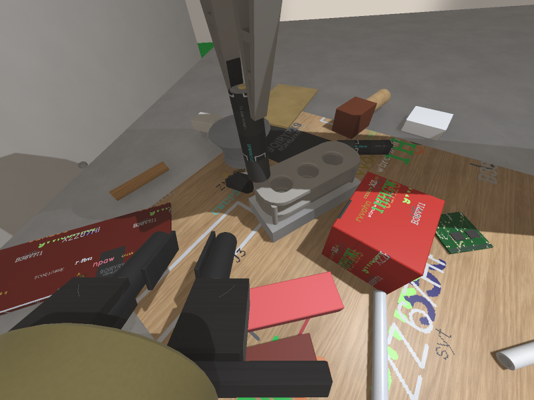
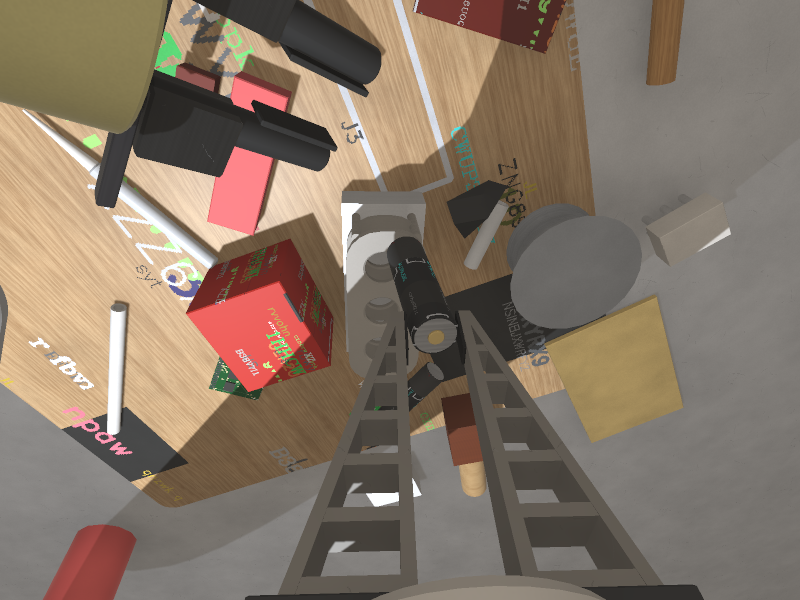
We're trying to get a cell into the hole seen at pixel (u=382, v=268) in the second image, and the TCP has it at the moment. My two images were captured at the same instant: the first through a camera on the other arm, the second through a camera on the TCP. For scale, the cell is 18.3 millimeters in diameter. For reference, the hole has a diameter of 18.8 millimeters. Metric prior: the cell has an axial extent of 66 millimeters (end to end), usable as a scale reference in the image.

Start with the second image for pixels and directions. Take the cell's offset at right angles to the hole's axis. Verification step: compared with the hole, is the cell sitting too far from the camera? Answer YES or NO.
NO
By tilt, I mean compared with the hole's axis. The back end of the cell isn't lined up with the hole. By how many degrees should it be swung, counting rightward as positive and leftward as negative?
-5°
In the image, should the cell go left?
Yes
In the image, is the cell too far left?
No
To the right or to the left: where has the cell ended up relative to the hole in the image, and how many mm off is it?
To the right, 12 mm
